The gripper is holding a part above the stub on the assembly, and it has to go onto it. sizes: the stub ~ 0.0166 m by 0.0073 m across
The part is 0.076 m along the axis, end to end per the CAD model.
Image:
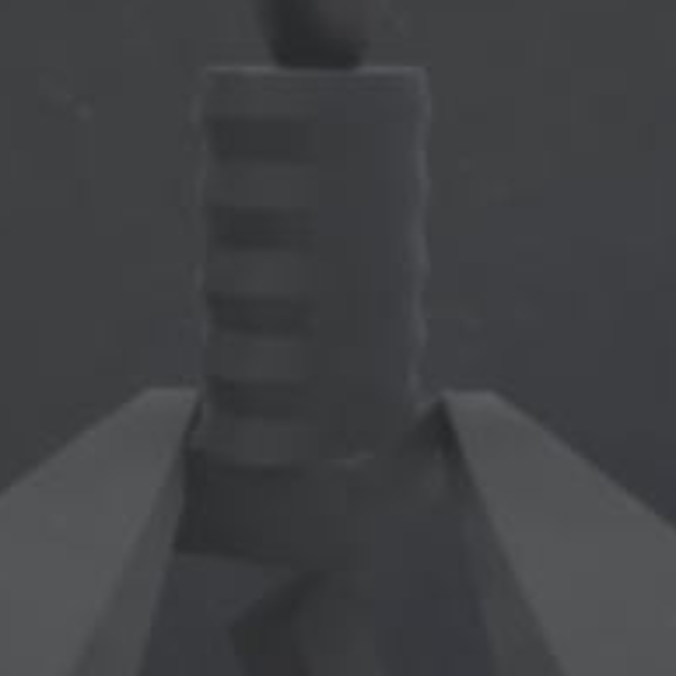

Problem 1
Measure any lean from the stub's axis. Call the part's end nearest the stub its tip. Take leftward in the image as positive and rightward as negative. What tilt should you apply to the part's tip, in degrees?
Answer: -17°
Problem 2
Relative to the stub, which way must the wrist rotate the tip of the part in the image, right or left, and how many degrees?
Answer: Right, 17 degrees
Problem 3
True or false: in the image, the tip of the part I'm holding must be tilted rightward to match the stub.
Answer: True
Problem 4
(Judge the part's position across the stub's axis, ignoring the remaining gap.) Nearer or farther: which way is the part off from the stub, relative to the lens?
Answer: Nearer
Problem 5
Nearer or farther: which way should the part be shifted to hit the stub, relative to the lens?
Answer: Farther
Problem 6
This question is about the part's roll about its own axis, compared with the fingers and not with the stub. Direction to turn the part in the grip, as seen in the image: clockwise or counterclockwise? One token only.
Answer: counterclockwise
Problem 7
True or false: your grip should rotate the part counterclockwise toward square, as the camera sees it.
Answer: True
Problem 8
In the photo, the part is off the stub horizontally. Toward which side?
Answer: The right side
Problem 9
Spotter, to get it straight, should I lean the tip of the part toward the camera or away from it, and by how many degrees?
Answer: Toward the camera, 7°
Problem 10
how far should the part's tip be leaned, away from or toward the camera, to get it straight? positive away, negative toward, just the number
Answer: -7°
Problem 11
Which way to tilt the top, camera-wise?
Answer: Away from the camera.
